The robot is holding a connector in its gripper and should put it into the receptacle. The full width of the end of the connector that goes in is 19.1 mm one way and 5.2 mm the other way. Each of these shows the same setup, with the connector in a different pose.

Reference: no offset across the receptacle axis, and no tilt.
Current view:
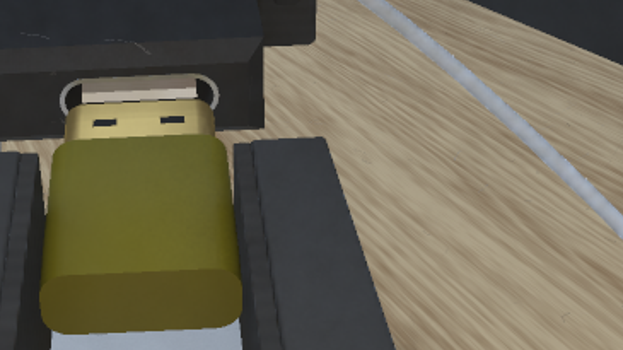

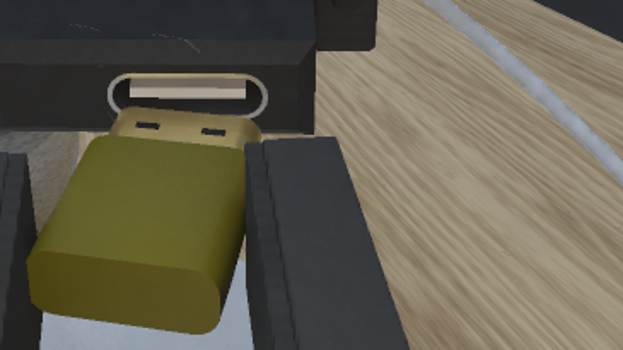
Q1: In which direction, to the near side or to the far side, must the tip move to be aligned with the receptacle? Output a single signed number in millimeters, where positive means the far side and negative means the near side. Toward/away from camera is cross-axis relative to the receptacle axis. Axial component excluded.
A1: -2

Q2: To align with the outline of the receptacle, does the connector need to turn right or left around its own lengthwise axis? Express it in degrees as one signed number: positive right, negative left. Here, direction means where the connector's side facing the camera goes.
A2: 0

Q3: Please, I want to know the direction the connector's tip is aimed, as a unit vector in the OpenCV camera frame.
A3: [0.25, -0.39, 0.89]
